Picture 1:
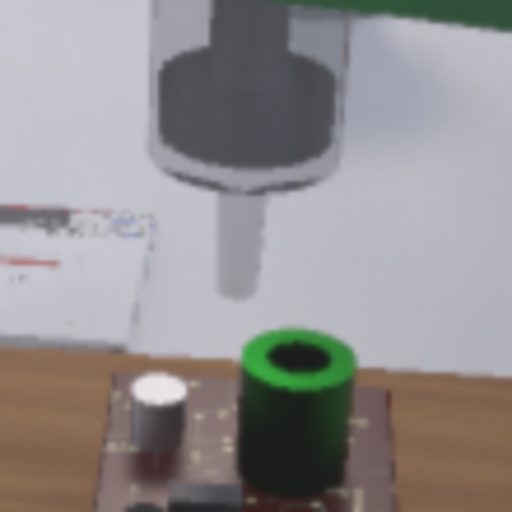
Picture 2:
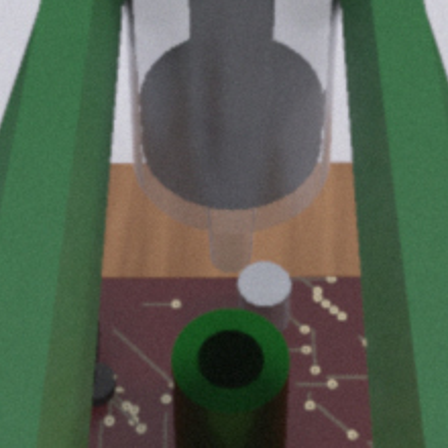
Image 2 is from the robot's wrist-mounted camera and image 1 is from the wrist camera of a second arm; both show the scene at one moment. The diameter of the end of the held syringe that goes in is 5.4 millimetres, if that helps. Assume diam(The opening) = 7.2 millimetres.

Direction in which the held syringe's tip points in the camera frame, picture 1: [-0.01, 0.80, 0.60]
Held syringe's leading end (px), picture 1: (236, 289)
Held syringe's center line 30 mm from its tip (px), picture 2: (231, 53)
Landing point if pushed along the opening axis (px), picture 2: (230, 301)
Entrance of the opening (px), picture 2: (230, 358)
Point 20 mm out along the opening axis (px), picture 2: (231, 236)
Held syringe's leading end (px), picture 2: (231, 255)
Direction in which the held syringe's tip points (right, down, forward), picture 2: [0.01, 0.80, 0.59]
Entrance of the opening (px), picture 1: (299, 357)

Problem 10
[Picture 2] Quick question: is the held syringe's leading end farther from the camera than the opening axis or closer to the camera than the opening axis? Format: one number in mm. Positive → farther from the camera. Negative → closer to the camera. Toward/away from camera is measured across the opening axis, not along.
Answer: +7.1

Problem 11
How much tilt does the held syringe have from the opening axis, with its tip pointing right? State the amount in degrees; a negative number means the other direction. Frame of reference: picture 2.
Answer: 0.0
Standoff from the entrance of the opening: 7.9 mm
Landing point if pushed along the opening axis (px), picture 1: (233, 353)
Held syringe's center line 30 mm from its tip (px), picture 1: (250, 24)
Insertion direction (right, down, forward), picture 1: [-0.01, 0.80, 0.60]

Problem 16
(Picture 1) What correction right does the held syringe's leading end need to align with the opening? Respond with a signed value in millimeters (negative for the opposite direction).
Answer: +7.1

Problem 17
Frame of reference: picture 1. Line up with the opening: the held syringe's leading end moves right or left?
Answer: Right
